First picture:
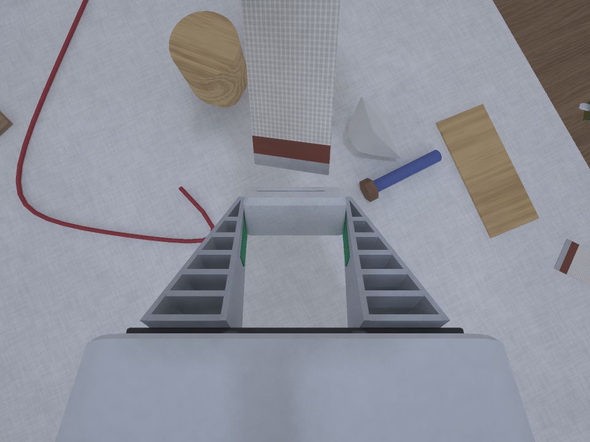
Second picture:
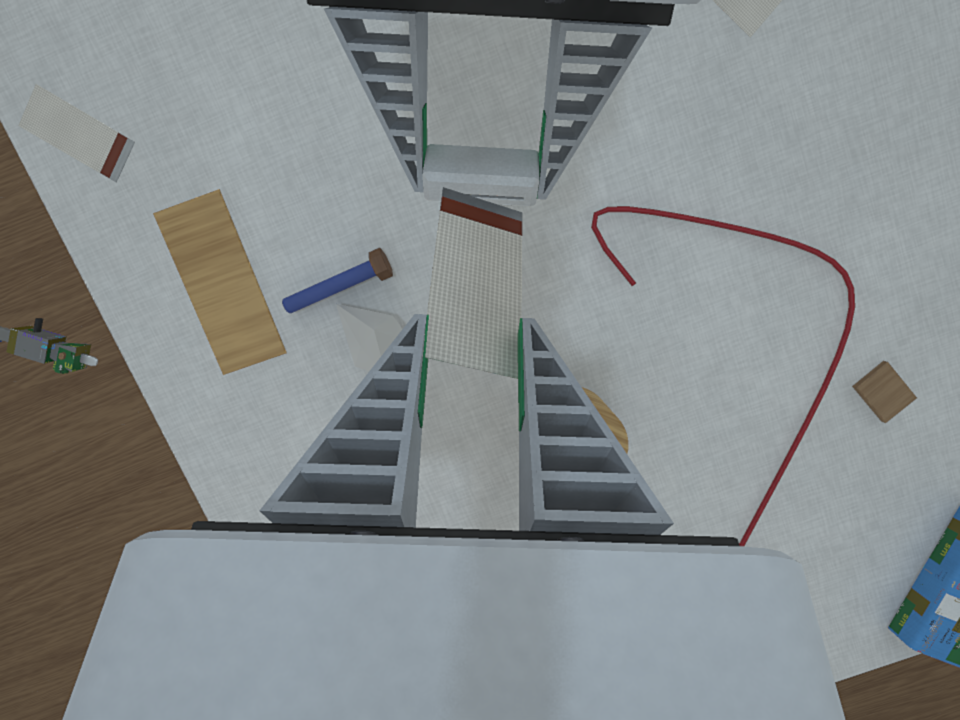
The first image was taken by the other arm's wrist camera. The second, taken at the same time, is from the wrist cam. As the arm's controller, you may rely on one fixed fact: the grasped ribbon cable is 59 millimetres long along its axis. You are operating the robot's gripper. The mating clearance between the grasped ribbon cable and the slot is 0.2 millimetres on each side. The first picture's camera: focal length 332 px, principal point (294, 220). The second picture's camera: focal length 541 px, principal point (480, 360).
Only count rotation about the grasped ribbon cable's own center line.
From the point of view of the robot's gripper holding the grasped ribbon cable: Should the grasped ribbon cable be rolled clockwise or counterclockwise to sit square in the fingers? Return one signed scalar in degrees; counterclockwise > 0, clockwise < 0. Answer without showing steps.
18
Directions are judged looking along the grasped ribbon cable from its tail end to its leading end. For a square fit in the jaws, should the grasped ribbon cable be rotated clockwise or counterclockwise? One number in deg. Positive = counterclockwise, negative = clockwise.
18
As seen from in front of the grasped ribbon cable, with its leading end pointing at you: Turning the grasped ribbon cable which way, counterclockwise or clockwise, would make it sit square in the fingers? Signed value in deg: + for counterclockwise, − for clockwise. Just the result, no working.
-18
